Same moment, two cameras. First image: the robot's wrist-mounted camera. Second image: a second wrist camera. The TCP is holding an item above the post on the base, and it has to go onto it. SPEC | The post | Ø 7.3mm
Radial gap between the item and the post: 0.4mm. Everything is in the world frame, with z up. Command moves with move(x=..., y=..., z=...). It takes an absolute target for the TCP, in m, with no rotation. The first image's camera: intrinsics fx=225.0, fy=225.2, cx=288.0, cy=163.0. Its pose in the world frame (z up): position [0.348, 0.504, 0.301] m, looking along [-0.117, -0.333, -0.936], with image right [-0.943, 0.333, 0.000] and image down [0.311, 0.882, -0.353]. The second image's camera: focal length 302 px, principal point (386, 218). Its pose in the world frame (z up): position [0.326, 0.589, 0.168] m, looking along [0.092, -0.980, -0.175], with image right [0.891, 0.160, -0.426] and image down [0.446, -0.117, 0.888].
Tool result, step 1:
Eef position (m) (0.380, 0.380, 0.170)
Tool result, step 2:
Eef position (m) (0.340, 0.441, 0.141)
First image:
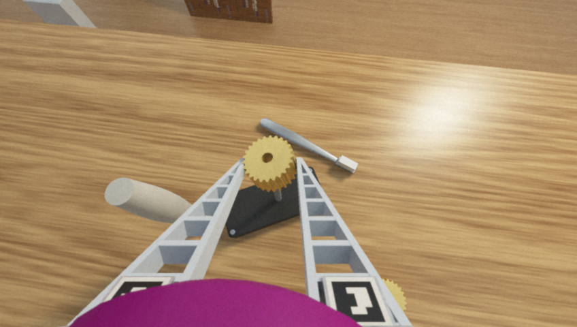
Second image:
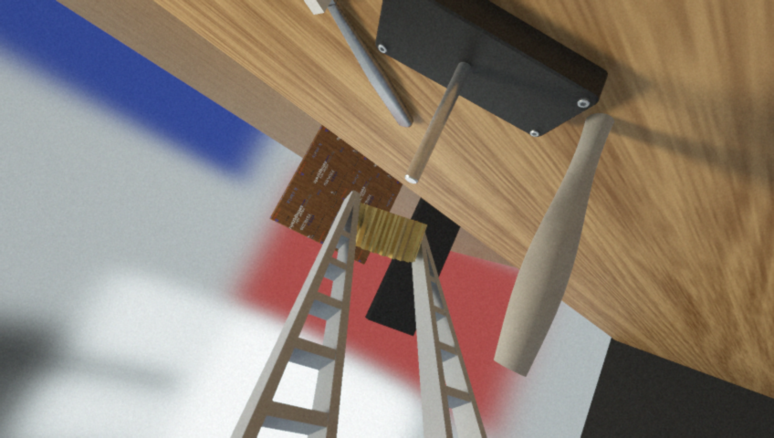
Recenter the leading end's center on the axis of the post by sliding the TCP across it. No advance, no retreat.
move(x=0.342, y=0.445, z=0.141)
